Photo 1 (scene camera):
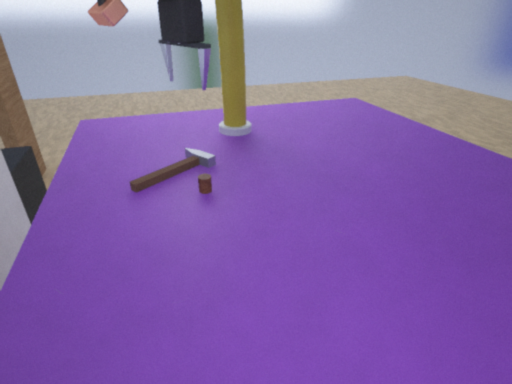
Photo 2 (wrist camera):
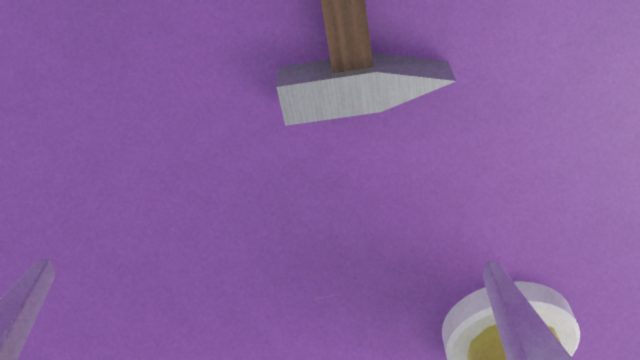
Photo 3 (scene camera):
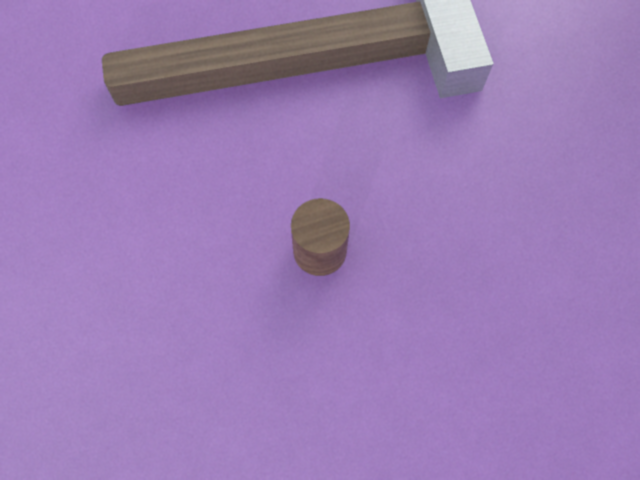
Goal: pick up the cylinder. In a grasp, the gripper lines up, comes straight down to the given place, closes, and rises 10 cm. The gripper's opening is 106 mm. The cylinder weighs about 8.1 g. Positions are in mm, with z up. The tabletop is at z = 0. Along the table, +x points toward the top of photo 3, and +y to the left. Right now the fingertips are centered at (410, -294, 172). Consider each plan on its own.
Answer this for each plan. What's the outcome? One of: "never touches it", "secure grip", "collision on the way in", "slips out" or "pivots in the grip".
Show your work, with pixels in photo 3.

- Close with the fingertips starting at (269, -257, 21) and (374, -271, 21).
Open fingertips: (301, 366) and (335, 130)
Their height above the table: 21 mm
Way in: clear.
The fingers overlap it by 9 mm from their tips.
Width at the pads: 23 mm
Once gripped, the pads press on it head-on.
Weight: about 8.1 g
Center of mass: (320, 238), 0 mm horizontally from the middle of where it's gripped
The pads can hold that.
Answer: secure grip

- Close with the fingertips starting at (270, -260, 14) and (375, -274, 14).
Open fingertips: (309, 365) and (342, 135)
Their height above the table: 14 mm
Way in: clear.
The fingers overlap it by 16 mm from their tips.
Width at the pads: 23 mm
Once gripped, the pads press on it head-on.
Weight: about 8.1 g
Center of mass: (320, 238), 3 mm horizontally from the middle of where it's gripped
The pads can hold that.
Answer: secure grip
